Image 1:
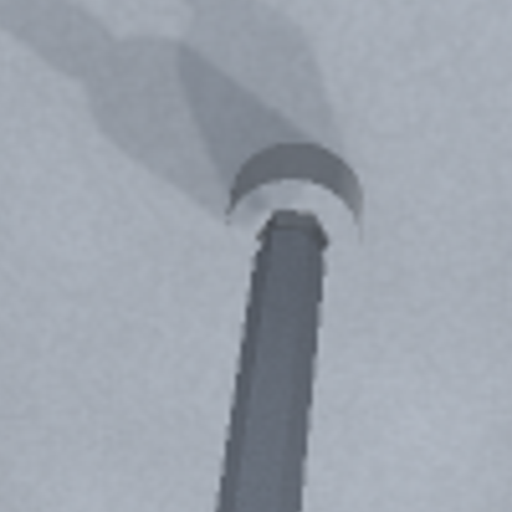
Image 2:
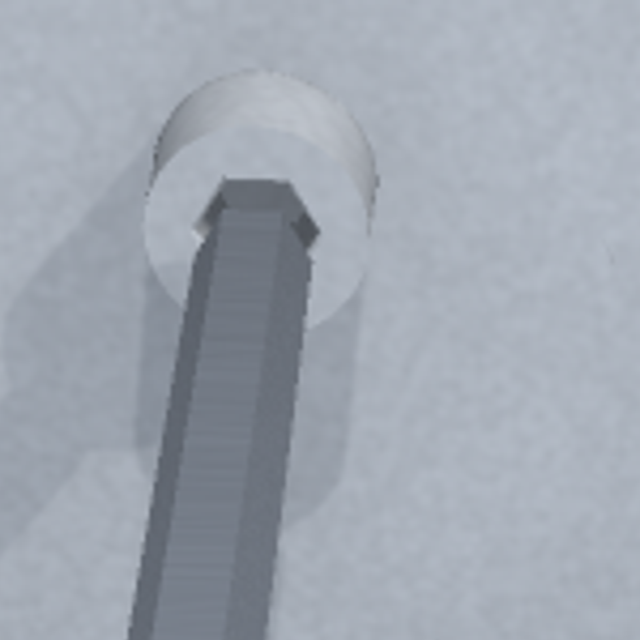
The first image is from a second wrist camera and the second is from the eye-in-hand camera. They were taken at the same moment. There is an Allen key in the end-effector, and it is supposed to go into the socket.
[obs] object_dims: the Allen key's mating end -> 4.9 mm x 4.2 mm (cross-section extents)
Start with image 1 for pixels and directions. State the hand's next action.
It's lined up and straight, so guide it straight in.
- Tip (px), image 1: (290, 255)
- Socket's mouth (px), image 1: (292, 240)
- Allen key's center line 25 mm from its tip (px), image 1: (263, 471)
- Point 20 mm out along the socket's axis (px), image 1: (270, 403)
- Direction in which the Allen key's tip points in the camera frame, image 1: [0.07, -0.62, 0.78]
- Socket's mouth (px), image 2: (257, 233)
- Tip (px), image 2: (254, 255)
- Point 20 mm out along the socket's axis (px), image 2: (222, 469)
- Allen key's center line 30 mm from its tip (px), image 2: (197, 634)
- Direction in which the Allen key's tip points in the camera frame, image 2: [-0.01, -0.65, 0.76]
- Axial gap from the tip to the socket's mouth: 2.1 mm
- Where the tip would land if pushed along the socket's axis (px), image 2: (257, 233)
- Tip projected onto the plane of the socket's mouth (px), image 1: (292, 240)

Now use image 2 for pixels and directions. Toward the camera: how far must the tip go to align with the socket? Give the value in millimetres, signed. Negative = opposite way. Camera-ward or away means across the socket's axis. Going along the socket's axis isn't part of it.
0.0
